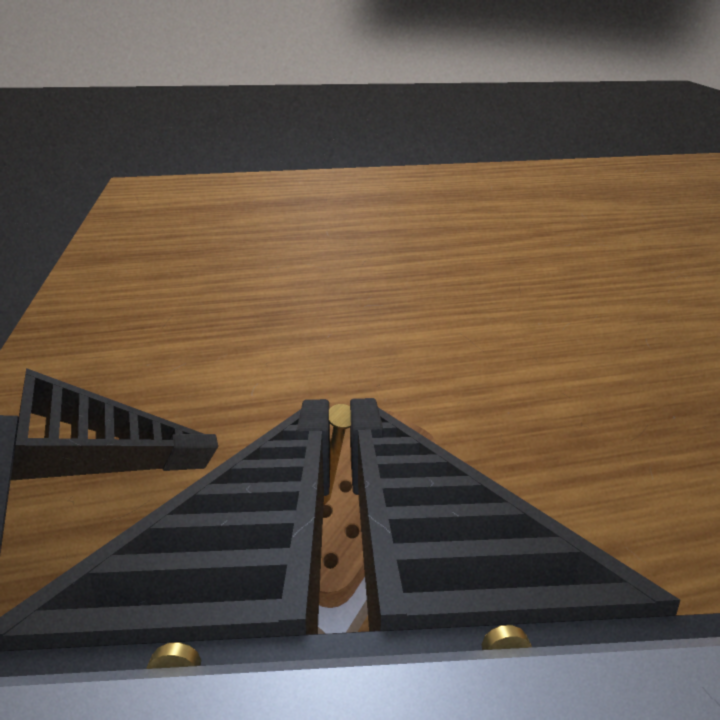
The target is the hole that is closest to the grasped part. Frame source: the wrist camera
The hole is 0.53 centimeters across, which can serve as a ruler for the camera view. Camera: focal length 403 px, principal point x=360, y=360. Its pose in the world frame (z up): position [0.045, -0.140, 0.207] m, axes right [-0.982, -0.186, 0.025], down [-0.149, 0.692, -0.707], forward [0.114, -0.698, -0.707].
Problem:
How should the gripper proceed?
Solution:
Swing the grasped part's rear end 8° left, pivoting on its tip. Shift the grasped part 2.7 mm away from the camera. Then guide it straight in.

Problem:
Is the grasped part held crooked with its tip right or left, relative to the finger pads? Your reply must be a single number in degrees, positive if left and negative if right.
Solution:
8

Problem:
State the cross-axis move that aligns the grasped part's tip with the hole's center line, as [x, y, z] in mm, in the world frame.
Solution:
[0.6, -2.6, 0.0]

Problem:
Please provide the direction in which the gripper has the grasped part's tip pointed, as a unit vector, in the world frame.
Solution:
[0.12, 0.05, -0.99]

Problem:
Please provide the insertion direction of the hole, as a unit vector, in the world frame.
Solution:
[0.00, 0.00, -1.00]

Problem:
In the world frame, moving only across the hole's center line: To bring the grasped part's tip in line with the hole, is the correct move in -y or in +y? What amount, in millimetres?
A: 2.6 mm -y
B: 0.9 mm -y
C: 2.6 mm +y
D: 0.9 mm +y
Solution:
A
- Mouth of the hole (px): x=325, y=510
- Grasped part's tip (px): x=324, y=504
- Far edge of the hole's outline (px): x=324, y=504
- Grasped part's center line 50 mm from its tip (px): x=341, y=420
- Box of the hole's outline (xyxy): [318, 504, 332, 517]
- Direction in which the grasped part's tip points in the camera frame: [-0.16, 0.72, 0.68]
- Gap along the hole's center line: 11.2 mm
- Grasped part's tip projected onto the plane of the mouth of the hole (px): x=325, y=517
